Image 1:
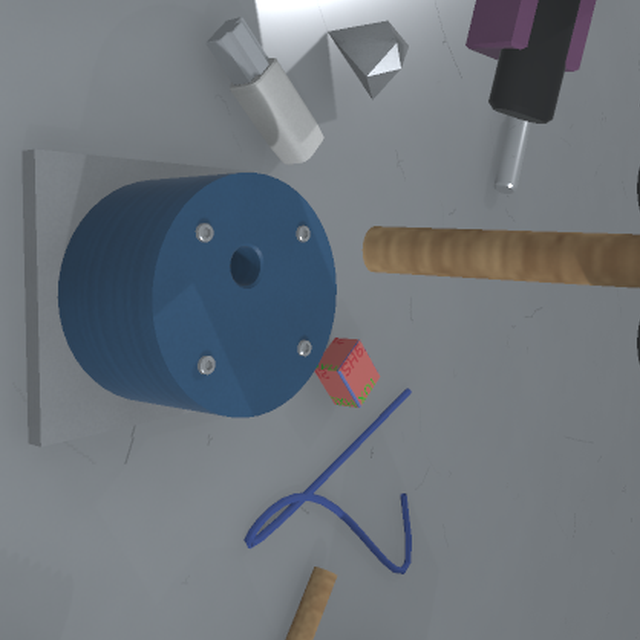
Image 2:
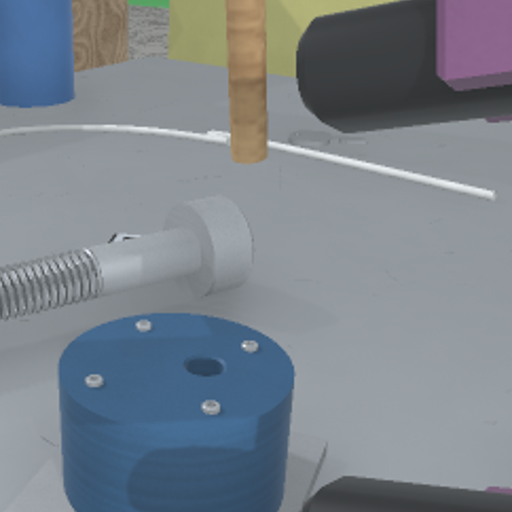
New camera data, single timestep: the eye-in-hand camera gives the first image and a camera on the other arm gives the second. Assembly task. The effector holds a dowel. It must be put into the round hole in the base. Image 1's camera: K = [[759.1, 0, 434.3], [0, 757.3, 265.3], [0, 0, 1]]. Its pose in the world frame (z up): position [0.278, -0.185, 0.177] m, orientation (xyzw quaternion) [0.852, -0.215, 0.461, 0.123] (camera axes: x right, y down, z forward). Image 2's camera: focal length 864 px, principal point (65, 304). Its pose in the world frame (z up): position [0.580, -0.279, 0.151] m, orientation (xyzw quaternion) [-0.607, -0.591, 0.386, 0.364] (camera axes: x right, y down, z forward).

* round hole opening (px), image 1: (247, 266)
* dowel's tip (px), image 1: (374, 249)
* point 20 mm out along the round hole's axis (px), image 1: (310, 267)
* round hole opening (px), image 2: (204, 365)
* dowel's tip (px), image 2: (249, 156)
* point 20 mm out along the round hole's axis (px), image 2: (207, 293)
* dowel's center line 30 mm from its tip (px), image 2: (246, 30)
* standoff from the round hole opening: 50.4 mm
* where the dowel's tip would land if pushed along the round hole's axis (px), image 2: (238, 341)
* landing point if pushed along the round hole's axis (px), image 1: (194, 249)

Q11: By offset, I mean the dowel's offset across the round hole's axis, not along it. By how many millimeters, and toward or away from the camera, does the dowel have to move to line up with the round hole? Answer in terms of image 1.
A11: 15.8 mm away from the camera.

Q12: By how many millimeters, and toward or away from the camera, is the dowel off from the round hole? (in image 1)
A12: 15.8 mm toward the camera.

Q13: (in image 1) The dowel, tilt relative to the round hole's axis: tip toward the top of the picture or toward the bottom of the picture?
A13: up

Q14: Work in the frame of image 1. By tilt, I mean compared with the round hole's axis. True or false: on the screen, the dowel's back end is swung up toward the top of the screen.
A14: False

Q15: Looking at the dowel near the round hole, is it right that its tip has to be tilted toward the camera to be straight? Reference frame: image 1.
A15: No
